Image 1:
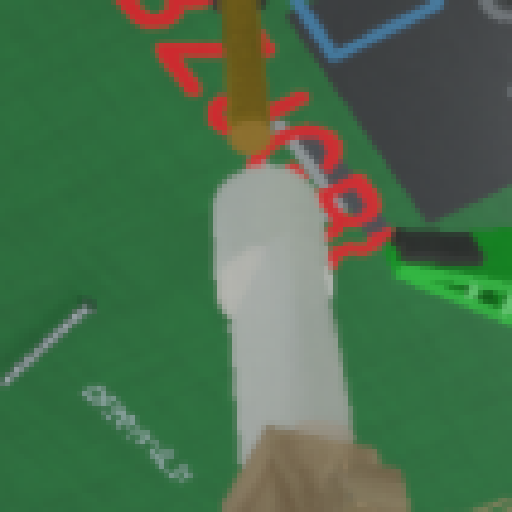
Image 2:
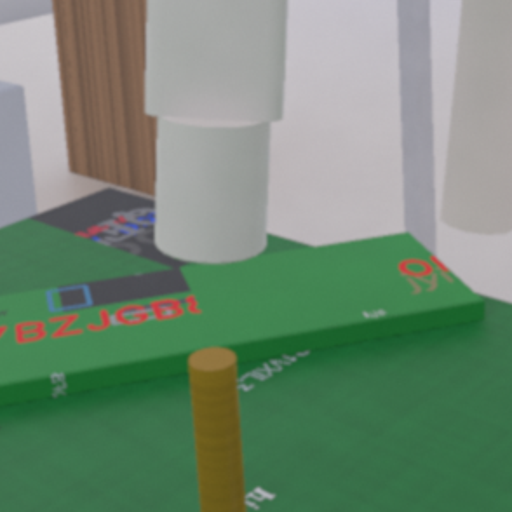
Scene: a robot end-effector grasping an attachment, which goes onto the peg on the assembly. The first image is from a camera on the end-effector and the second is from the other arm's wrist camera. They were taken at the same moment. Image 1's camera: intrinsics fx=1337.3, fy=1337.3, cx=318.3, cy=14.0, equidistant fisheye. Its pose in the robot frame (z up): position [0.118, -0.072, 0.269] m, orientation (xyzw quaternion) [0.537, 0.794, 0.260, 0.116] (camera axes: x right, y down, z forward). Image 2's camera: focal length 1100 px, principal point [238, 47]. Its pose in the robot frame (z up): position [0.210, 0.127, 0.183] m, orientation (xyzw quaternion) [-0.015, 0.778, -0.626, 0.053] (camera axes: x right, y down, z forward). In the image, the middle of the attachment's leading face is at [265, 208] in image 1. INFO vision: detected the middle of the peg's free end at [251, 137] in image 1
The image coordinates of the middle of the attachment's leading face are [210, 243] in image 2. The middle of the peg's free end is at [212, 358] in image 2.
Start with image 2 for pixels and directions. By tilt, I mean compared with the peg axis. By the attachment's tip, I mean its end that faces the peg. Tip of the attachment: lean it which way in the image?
Right
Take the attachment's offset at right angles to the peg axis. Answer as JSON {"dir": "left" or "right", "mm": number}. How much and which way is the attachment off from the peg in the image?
{"dir": "right", "mm": 1.0}
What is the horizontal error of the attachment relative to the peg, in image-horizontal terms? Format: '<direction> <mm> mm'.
right 1.0 mm
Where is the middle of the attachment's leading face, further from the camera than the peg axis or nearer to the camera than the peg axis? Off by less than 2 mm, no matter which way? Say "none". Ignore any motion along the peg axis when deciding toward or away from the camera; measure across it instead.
none
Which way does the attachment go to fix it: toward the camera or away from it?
Away from the camera, 1.0 mm.
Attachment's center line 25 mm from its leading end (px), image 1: [278, 319]
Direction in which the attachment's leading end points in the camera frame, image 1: [-0.10, -0.45, 0.89]
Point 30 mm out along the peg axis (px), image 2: [197, 159]
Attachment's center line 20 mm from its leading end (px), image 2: [214, 104]
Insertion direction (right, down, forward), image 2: [0.06, 0.98, 0.21]
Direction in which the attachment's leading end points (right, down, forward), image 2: [-0.03, 0.98, 0.18]
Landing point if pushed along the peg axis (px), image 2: [219, 361]
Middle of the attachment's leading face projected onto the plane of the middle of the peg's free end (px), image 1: [258, 133]
